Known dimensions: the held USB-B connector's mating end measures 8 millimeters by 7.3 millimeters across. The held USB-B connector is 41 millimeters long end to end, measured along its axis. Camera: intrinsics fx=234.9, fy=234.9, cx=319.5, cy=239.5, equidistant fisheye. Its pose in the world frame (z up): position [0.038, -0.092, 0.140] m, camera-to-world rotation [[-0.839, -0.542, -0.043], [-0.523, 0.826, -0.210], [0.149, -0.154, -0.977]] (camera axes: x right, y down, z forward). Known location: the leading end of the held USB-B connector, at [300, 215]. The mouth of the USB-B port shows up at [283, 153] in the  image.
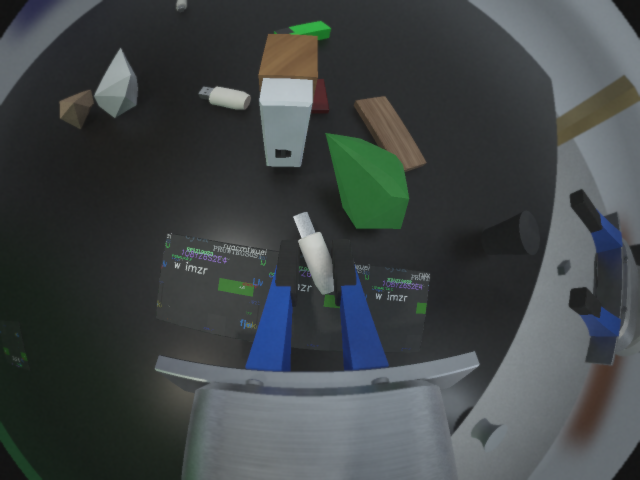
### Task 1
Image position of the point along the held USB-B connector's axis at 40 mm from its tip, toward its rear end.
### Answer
[329, 288]
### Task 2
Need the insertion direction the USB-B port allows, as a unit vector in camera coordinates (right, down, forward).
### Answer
[-0.01, -0.99, 0.15]
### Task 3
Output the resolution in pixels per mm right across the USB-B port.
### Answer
1.9
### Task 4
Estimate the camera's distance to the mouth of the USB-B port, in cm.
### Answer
12.8 cm
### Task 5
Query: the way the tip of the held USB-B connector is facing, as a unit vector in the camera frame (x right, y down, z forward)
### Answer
[-0.38, -0.92, 0.07]
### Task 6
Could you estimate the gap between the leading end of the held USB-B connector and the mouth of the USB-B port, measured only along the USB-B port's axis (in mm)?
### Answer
32.6 mm
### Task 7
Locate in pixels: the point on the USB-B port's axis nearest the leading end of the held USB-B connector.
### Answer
[280, 212]
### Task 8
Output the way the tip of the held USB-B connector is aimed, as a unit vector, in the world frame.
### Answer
[0.81, -0.58, 0.02]
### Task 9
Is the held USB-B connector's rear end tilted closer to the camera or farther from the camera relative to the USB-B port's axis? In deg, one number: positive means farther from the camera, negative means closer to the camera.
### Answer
2
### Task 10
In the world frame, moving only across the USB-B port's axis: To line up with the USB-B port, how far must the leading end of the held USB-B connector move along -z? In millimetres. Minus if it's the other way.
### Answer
-4.8
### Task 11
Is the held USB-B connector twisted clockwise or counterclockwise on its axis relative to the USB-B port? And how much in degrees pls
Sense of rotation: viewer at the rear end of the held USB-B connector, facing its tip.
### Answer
Can't tell exactly from this view: probably between 1° counterclockwise and 31° counterclockwise. I'd look again from closer, or from another side.
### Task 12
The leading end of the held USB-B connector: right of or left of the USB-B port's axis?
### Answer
Right
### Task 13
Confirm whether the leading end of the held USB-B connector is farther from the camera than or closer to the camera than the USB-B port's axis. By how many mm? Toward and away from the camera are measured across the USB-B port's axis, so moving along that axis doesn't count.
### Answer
Farther, 5.0 mm
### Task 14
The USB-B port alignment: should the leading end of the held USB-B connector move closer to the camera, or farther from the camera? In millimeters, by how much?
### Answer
Closer, 5.0 mm
